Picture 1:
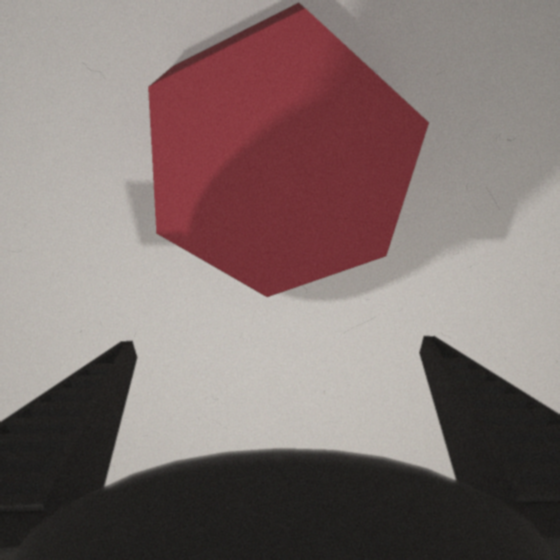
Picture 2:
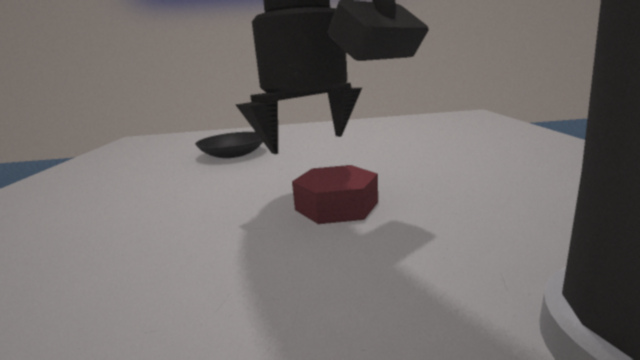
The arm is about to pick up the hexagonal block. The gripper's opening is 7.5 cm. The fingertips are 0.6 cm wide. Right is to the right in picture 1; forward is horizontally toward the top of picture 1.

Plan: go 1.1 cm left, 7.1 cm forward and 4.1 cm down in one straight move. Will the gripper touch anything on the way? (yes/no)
yes
